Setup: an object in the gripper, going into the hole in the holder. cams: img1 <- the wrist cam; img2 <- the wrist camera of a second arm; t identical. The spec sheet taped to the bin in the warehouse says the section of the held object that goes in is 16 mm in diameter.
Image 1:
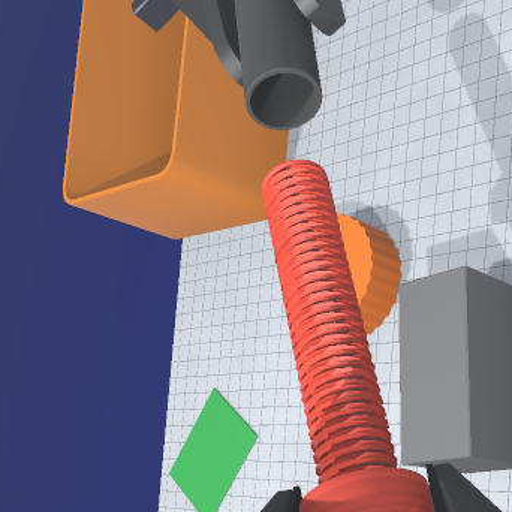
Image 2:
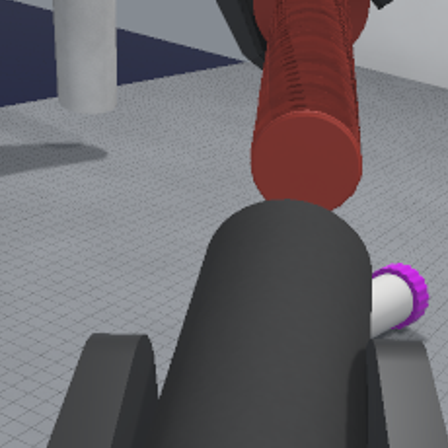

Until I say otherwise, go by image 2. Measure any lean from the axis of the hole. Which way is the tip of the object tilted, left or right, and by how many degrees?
Right, 3.3 degrees

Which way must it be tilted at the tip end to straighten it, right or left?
left

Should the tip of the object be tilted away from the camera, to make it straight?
Yes

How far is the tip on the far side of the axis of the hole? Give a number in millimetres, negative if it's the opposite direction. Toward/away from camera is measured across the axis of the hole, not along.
0
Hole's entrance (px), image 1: (283, 101)
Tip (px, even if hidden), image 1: (294, 183)
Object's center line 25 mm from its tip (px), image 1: (312, 266)
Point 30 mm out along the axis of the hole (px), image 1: (296, 193)
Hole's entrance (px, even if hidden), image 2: (288, 273)
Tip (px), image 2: (306, 167)
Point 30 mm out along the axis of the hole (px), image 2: (307, 158)
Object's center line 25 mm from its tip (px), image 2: (308, 101)
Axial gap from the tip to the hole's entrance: 27 mm
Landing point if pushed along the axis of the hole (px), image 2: (288, 273)
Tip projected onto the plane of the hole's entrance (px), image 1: (283, 100)
